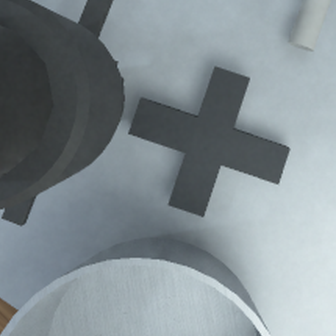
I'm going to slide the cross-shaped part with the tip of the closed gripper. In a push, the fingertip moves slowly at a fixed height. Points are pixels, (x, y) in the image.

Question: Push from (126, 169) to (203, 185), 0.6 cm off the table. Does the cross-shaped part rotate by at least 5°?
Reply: Yes.
